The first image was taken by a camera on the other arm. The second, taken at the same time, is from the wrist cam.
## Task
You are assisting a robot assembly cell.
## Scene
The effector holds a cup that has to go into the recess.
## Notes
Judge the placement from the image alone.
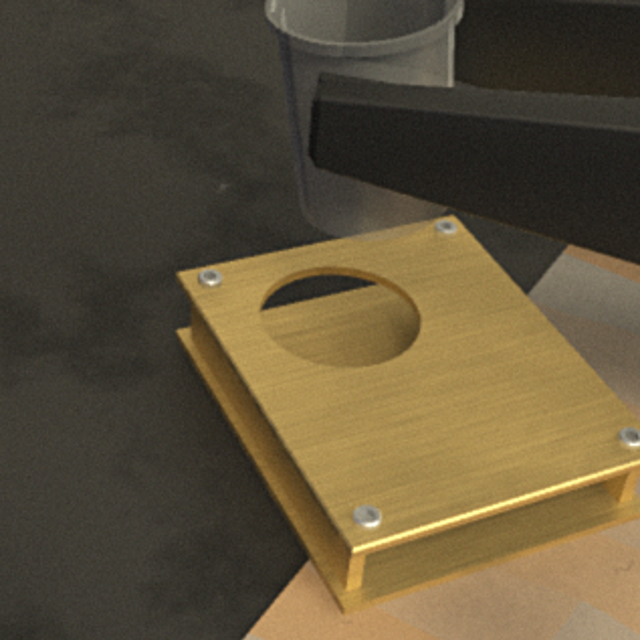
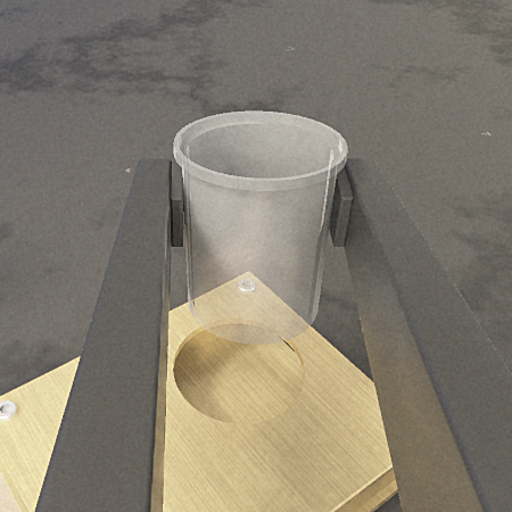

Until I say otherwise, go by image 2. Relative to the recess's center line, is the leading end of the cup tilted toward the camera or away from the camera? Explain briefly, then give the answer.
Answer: If it were straight, the cup would be seen about 44° from end-on
It's seen about 53° from end-on
Its top leans 53 - 44 = 9° away from the camera, so its leading end points toward the camera
So: toward

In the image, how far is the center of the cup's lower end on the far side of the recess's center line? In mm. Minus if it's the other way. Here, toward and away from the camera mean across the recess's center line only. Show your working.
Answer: Image 2: leading end at (252, 301), recess at (238, 367)
Image 1: leading end at (374, 198), recess at (340, 315)
Let g be the gap along the axis, d the offset away from image 2's camera, and s the offset to the right in image 2
s ≈ 2.2 mm
In image 2 it looks 14.5 mm out along the axis: 0.63 g + 0.78 d - 0.01 s = 14.5
In image 1 it looks 4.1 mm across the axis (right is positive): -0.98 d + 0.2 s = 4.1
Solving: g = 27.7 mm, d = -3.7 mm
So: -3.7

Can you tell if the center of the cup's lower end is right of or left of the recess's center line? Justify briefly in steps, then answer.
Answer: Leading end at (252, 301), recess at (238, 367)
Gap along the axis ≈ 27.7 mm
Pushed straight in, it lands at (246, 379)
Its miss has a component of 8.7 px right
Scale that way ≈ 3.99 px/mm
Offset = 8.7 / 3.99 = 2.2 mm
So: right

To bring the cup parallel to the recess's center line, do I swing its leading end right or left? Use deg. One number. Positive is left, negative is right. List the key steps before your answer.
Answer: Leading end at (252, 301)
30 mm back along its center line: (257, 182)
If it were straight, that would be at (260, 194)
The difference has a component of 3.5 px left
At about 5.02 px/mm, that's 3.5 / 5.02 = 0.7 mm
Its top leans asin(0.7 / 30) = 1° that way, so its leading end points right
So: 1

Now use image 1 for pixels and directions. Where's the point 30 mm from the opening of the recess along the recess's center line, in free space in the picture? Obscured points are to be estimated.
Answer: (354, 189)

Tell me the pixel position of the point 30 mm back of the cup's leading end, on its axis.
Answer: (366, 49)

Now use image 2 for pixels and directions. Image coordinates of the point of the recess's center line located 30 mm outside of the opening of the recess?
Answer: (244, 281)

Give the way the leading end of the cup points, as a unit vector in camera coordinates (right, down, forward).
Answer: [0.01, 0.88, 0.48]

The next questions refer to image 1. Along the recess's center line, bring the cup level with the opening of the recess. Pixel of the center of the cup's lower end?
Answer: (361, 313)

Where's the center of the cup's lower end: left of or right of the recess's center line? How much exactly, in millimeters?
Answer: right, 4.1 mm

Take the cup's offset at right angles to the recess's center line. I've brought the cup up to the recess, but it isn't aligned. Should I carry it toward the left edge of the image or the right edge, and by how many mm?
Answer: The left edge, 4.1 mm
